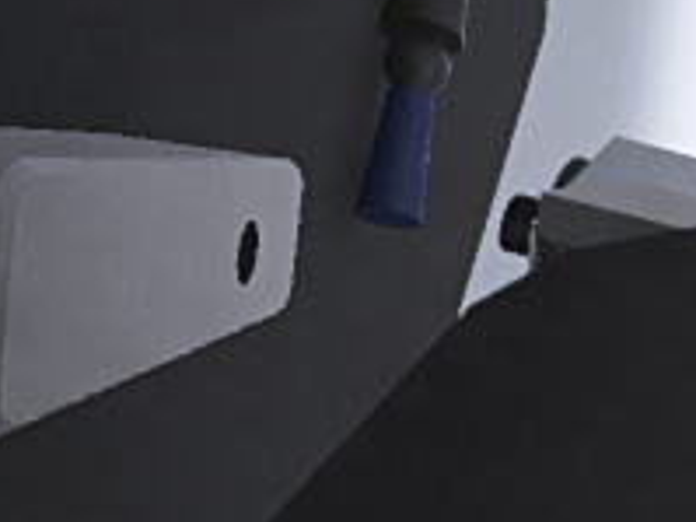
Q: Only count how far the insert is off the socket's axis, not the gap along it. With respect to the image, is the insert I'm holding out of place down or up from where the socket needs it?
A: up
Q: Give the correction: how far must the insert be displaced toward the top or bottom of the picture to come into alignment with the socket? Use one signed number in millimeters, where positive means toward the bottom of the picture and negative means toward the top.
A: +7.0 mm
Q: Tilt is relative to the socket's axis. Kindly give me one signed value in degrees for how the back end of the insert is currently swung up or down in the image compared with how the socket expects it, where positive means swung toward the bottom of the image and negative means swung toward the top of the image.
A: +7°
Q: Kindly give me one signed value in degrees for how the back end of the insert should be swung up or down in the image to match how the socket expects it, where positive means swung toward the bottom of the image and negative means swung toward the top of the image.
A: -7°
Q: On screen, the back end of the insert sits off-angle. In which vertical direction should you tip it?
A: Up
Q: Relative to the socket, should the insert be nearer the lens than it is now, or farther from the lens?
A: Farther
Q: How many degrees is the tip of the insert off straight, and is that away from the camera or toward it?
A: 13°, away from the camera
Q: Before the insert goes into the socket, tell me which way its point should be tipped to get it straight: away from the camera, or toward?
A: Toward
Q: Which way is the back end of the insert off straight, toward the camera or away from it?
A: Toward the camera, by 13°.
